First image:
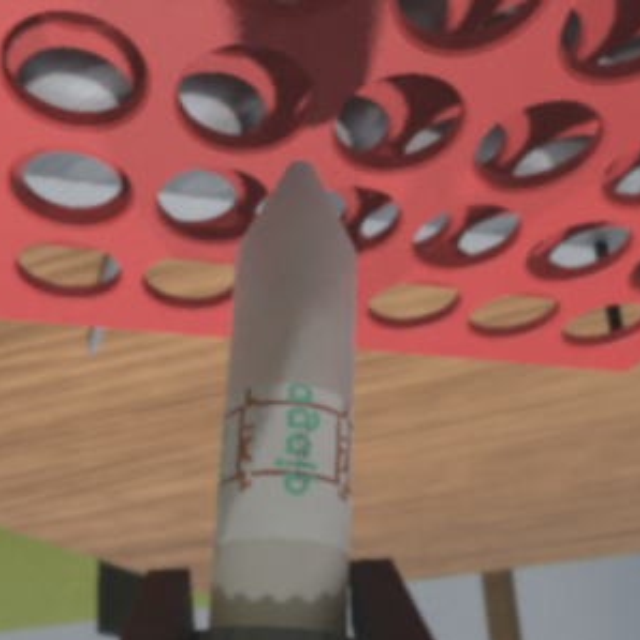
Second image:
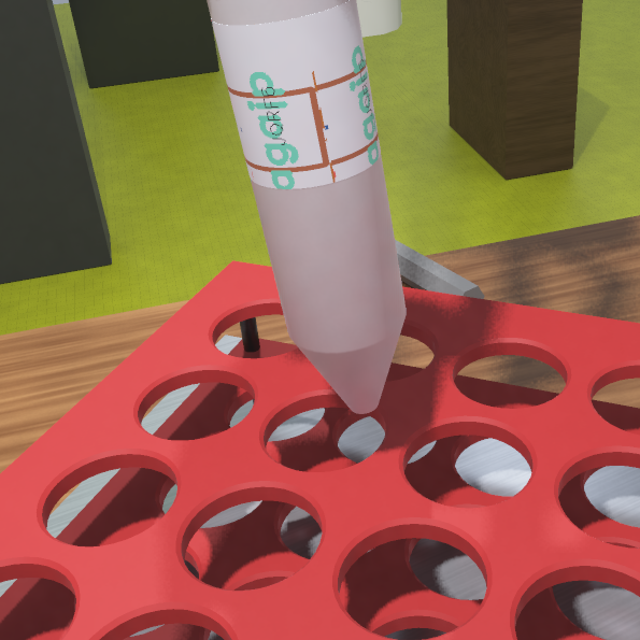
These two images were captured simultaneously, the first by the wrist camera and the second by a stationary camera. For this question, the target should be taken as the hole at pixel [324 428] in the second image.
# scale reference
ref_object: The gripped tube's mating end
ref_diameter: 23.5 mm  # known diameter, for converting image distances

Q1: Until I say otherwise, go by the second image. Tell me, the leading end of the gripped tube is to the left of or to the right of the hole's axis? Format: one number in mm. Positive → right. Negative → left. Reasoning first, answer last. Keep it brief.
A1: Tip at (364, 405), hole at (324, 428)
Gap along the axis ≈ 11.5 mm
Pushed straight in, it lands at (368, 447)
Its miss has a component of 41.4 px right
Scale that way ≈ 4.59 px/mm
Offset = 41.4 / 4.59 = 9.0 mm
Answer: 9.0
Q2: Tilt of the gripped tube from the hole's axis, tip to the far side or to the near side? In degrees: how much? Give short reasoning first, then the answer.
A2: If it were straight, the gripped tube would be seen about 53° from end-on
It's seen about 54° from end-on
Its rear end leans 54 - 53 = 1° to the far side, so its tip points to the near side
Answer: 1° to the near side
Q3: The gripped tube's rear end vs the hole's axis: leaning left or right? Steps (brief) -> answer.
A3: Tip at (364, 405)
50 mm back along its center line: (319, 182)
If it were straight, that would be at (345, 182)
The difference has a component of 25.7 px left
At about 5.6 px/mm, that's 25.7 / 5.6 = 4.6 mm
Its rear end leans asin(4.6 / 50) = 5° that way, so its tip points right
Answer: Left
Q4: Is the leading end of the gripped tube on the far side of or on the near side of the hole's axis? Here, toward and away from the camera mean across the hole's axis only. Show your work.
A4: The second image: tip at (364, 405), hole at (324, 428)
The first image: tip at (300, 170), hole at (245, 104)
Let g be the gap along the axis, d the offset away from the second image's camera, and s the offset to the right in the second image
s ≈ 9.0 mm
In the second image it looks 3.7 mm out along the axis: 0.78 g + 0.62 d - 0.02 s = 3.7
In the first image it looks 12.5 mm out along the axis: 0.72 g - 0.67 d - 0.16 s = 12.5
Solving: g = 11.6 mm, d = -8.3 mm
Answer: Near side
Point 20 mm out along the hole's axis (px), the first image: (248, 187)
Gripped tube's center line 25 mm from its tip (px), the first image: (295, 276)
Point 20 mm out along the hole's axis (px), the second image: (315, 353)
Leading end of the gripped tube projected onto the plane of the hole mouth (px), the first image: (297, 124)
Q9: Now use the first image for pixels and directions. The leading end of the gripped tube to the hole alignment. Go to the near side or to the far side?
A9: Near side
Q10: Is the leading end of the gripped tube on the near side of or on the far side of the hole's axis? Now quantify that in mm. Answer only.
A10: 6.5 mm to the far side
